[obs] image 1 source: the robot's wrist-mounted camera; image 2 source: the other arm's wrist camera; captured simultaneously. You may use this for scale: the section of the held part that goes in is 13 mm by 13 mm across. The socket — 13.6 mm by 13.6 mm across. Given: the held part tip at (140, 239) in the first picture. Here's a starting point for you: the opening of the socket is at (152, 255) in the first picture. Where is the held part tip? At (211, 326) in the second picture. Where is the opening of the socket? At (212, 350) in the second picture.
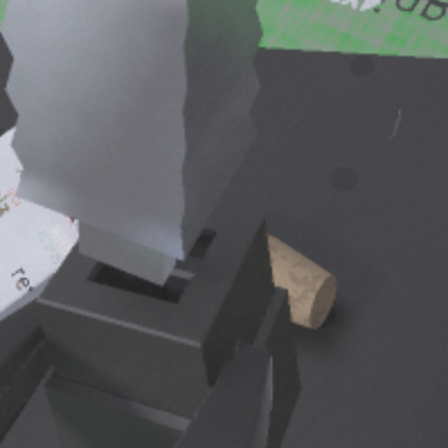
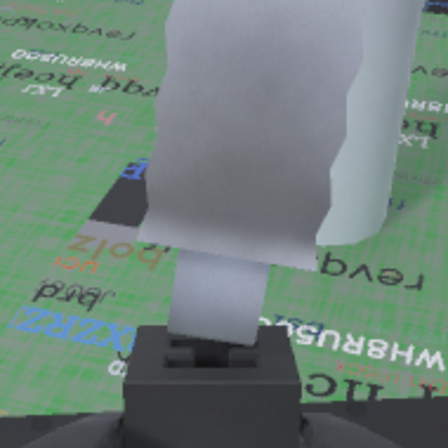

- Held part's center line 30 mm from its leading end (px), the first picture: (139, 71)
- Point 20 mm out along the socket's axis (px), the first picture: (130, 146)
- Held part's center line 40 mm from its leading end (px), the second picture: (259, 49)
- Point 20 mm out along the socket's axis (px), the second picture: (212, 224)
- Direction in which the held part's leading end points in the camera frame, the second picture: [-0.17, 0.92, 0.37]
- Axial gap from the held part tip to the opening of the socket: 5 mm
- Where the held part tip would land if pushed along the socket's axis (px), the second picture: (211, 355)
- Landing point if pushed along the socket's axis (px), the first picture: (146, 264)
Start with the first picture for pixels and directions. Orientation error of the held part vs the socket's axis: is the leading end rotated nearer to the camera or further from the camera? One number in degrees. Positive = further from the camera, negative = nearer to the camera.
5
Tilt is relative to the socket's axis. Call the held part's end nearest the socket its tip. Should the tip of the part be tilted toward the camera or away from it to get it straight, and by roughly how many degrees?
Toward the camera, 5°
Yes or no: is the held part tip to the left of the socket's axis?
Yes
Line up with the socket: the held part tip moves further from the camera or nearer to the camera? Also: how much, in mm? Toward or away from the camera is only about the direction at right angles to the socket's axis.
Further, 2 mm
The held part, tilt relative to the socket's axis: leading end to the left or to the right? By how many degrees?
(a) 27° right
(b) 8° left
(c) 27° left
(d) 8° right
b
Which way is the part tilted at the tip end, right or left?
Left
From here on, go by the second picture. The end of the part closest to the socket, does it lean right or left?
It leans left.
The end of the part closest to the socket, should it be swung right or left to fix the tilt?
It should be swung right.
